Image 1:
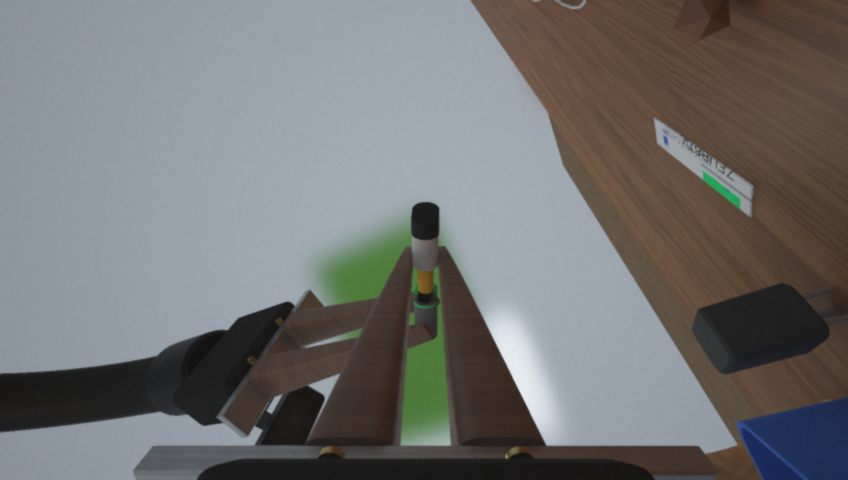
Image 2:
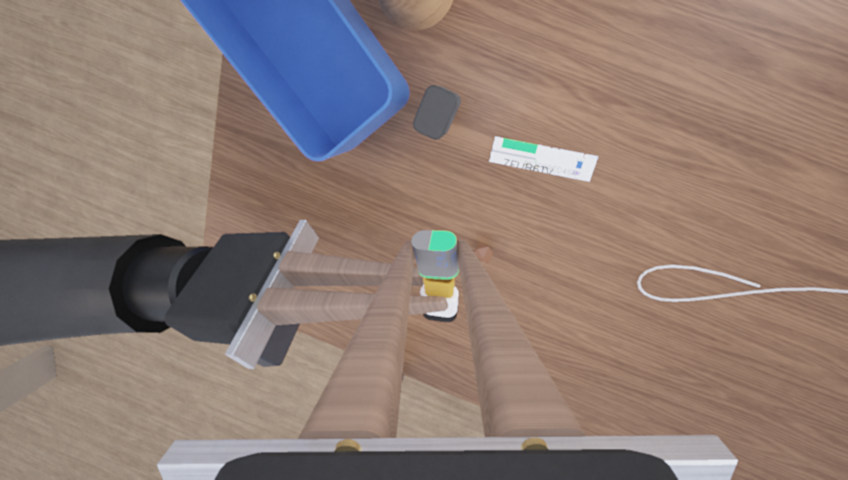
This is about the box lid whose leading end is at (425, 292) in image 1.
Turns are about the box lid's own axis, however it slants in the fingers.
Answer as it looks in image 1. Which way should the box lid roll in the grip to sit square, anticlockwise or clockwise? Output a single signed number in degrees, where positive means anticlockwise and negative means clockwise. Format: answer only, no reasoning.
-10
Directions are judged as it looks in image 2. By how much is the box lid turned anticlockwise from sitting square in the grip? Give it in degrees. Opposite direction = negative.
-10
